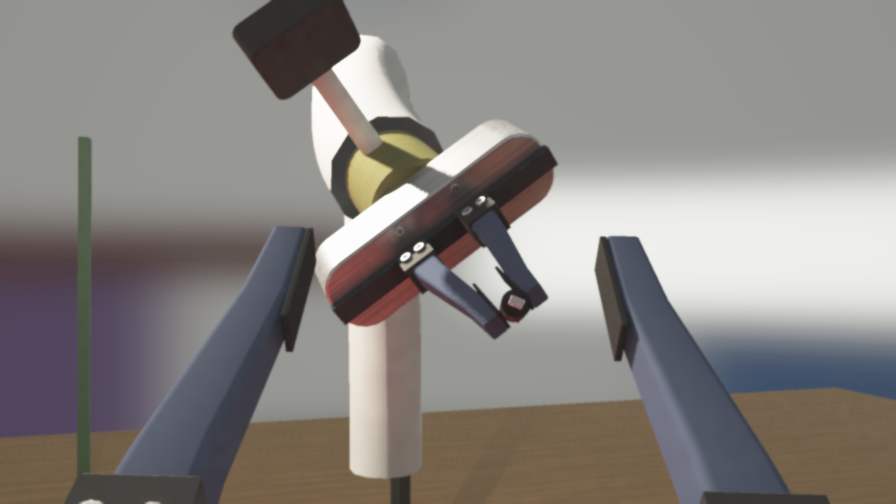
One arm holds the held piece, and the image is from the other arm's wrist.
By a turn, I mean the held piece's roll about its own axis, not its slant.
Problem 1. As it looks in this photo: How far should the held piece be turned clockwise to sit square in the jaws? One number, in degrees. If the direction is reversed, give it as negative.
29

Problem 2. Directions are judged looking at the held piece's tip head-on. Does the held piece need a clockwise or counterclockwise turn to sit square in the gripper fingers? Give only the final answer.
Clockwise

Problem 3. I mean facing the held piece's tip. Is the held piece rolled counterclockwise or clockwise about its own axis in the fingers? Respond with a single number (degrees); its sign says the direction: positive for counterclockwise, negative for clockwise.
29

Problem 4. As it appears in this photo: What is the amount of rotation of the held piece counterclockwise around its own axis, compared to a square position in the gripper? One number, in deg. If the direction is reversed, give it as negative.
29
